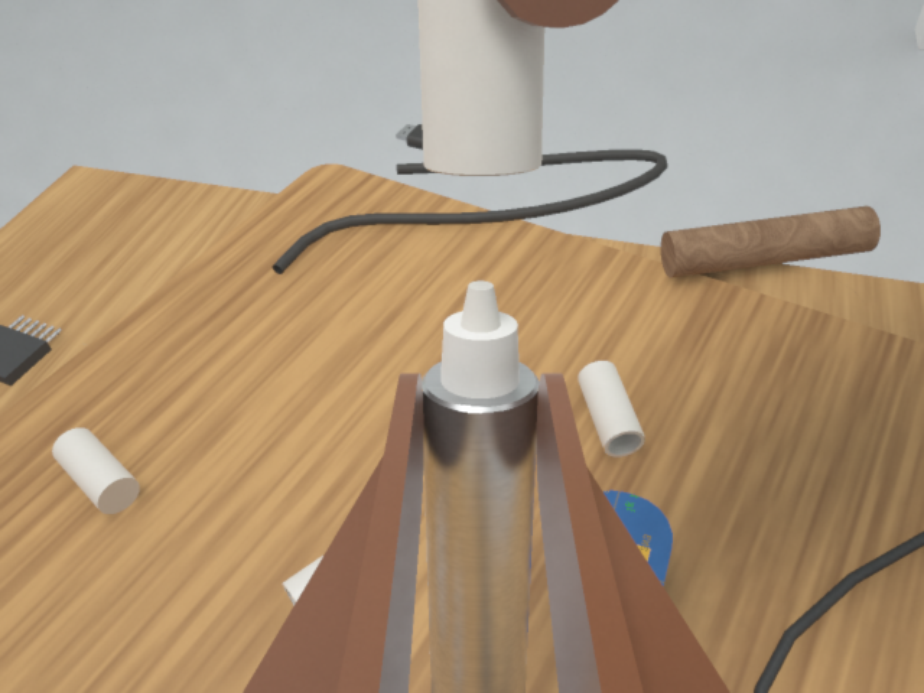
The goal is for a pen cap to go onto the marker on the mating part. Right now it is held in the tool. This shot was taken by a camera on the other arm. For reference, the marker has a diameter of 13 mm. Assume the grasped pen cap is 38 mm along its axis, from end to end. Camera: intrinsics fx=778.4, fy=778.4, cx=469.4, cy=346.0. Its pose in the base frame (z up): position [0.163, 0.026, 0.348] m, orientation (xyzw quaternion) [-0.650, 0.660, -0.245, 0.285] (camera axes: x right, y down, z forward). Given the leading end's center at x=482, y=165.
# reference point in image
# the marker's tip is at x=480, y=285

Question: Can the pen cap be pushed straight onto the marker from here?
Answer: No. Tilt the pen cap's rear end 3° toward the camera, pivoting on its leading end. Then guide it straight on.

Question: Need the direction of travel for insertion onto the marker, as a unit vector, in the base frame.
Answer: [-0.34, 0.05, -0.94]

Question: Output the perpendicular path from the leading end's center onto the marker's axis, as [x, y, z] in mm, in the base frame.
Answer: [-0.1, 0.2, 0.0]
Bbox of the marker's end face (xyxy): [468, 280, 493, 290]
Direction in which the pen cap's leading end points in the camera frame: [0.01, 0.92, 0.39]
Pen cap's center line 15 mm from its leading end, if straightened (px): x=483, y=55
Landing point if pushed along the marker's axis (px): x=481, y=285
